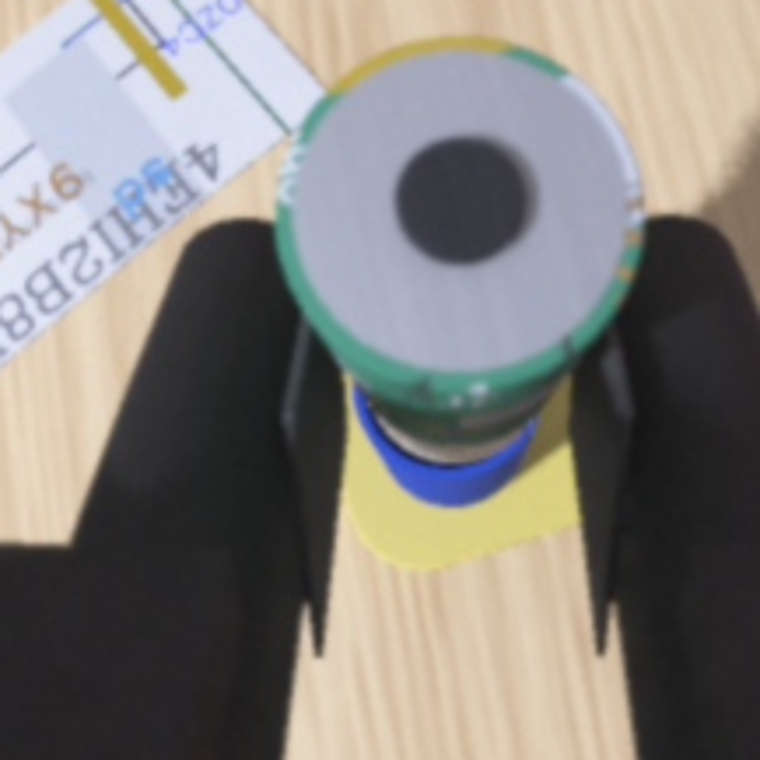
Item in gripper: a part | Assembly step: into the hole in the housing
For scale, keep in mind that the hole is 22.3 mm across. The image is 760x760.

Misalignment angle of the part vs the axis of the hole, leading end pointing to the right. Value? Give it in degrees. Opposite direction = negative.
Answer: -1
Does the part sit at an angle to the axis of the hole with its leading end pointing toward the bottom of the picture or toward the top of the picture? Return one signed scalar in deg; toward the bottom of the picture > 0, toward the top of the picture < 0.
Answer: -4
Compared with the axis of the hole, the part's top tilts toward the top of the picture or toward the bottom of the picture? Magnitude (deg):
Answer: 4° down
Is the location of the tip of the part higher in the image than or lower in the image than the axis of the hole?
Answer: lower
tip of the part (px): (456, 371)
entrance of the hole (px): (447, 383)
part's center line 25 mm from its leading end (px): (457, 336)
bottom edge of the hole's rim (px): (447, 468)
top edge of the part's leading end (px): (455, 283)
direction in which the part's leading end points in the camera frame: [0.01, 0.19, 0.98]
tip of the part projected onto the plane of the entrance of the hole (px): (457, 395)
